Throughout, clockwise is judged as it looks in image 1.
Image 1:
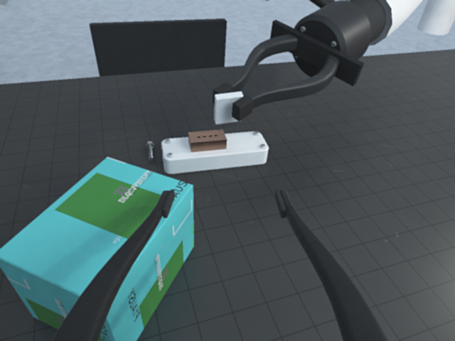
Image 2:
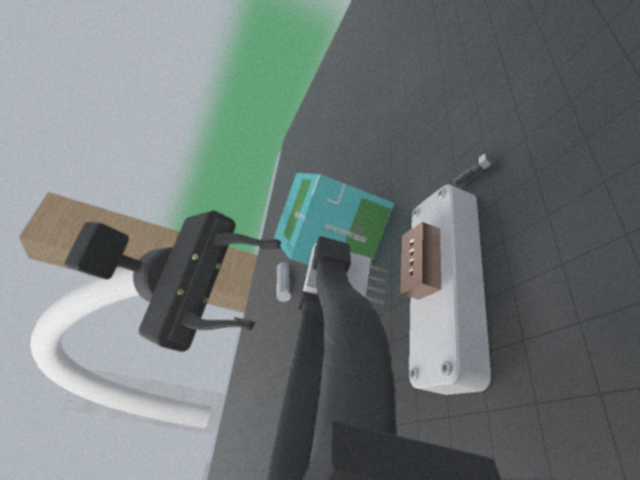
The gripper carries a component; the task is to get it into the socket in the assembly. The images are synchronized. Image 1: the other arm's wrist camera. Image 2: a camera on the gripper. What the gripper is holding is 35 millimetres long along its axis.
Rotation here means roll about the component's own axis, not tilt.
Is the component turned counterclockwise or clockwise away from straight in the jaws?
Clockwise
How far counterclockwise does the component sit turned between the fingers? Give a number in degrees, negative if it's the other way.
-31
